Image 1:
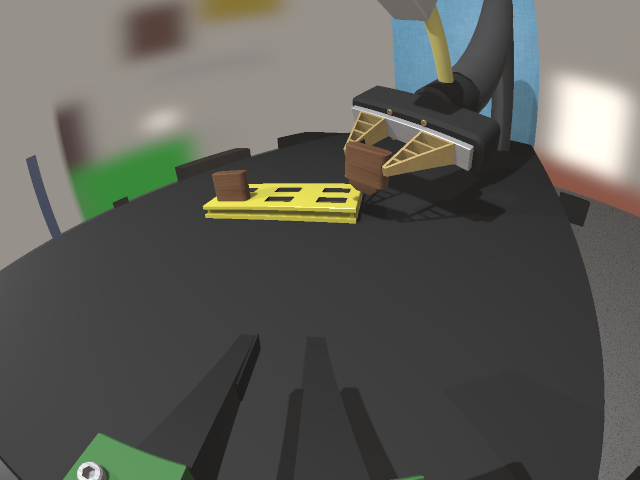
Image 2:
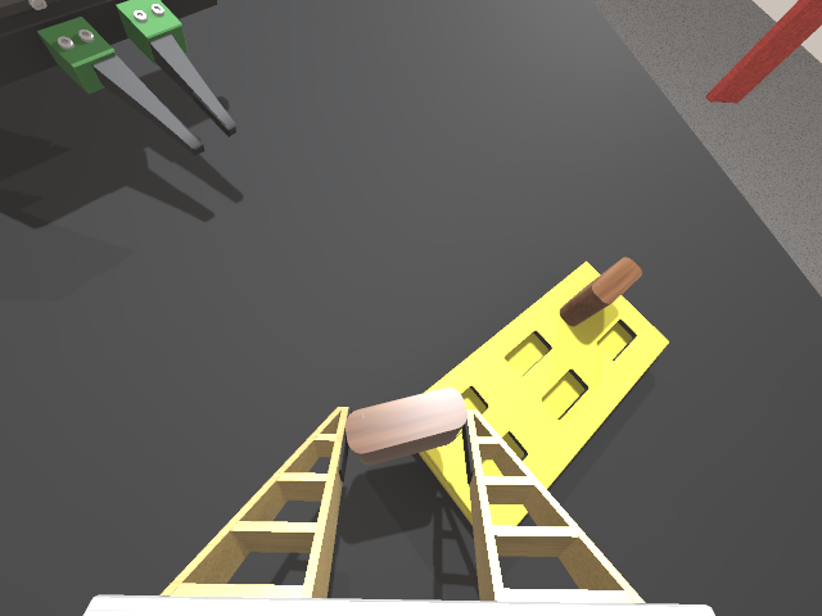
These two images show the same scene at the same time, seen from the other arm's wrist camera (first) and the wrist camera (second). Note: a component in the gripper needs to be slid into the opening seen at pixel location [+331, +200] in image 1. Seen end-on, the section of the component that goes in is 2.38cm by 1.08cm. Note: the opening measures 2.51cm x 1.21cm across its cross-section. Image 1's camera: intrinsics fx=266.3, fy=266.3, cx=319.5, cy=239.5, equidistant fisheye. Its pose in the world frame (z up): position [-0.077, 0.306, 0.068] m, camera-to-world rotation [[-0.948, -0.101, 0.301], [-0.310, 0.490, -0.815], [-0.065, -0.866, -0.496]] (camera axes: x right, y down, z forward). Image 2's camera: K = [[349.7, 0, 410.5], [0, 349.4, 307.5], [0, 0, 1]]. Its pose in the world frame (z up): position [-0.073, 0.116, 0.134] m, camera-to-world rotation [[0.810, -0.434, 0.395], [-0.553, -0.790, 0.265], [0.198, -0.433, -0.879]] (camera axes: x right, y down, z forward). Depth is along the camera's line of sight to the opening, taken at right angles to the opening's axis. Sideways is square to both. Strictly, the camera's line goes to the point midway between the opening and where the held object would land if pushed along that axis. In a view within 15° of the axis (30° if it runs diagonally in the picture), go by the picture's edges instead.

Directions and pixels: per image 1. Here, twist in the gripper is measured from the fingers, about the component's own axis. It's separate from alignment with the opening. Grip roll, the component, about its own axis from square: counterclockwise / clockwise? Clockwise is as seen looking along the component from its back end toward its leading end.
counterclockwise
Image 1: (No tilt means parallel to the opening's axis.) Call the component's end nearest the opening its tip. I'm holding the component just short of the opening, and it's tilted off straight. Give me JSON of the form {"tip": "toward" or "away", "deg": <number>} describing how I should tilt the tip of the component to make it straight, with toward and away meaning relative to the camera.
{"tip": "toward", "deg": 11}
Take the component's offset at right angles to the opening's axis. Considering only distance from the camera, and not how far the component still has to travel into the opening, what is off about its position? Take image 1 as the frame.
It is too close to the camera
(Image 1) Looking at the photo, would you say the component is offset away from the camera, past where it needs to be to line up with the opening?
No
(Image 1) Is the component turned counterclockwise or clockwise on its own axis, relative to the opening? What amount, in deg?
clockwise, 25 deg
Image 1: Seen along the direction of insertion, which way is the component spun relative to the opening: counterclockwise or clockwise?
It's spun clockwise.
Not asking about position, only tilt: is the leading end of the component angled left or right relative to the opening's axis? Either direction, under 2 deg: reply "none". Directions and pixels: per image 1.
left
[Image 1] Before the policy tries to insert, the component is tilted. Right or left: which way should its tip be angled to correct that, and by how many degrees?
Right, 4 degrees
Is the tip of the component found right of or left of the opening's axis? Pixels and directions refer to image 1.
right
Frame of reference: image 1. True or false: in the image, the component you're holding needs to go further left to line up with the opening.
True
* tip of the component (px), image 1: (364, 190)
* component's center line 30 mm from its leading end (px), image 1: (367, 155)
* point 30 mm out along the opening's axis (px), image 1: (329, 164)
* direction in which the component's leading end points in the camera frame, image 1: [0.01, 0.76, 0.65]
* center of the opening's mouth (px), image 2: (461, 413)
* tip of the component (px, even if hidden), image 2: (406, 441)
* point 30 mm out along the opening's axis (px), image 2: (488, 398)
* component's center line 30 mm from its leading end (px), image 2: (406, 423)
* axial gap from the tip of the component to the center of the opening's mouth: 1.11 cm
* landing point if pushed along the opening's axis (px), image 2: (401, 444)
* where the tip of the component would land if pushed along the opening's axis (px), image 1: (364, 204)
